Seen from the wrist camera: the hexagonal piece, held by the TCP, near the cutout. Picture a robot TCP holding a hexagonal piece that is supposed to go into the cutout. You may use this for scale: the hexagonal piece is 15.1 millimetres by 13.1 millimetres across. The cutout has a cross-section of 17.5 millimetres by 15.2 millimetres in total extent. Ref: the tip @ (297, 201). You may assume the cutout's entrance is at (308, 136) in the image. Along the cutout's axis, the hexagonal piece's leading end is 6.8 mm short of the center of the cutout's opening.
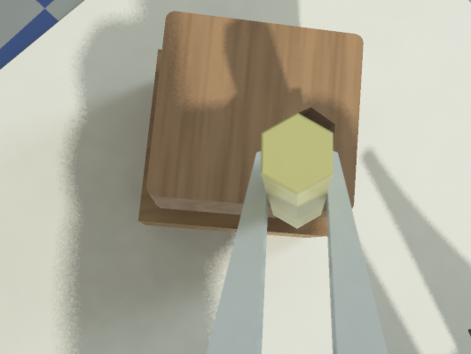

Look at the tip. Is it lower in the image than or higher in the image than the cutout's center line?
Lower

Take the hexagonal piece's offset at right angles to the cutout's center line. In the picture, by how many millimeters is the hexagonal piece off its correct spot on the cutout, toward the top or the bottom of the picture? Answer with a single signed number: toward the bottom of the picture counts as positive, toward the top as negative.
+19.5 mm

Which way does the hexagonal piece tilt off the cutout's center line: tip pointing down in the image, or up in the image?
Down

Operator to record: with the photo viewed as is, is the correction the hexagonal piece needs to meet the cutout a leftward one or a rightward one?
Rightward

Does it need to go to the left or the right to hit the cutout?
right

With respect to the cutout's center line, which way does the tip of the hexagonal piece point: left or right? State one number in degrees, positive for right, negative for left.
9

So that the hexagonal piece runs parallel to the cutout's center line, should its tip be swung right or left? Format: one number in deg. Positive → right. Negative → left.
-9

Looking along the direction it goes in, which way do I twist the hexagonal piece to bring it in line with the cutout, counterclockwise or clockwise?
Twist it 4° clockwise.

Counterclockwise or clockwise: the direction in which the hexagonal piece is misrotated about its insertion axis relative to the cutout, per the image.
counterclockwise
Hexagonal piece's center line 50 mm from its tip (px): (297, 169)
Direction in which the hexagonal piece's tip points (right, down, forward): [0.00, 0.23, 0.97]
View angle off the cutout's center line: 14°
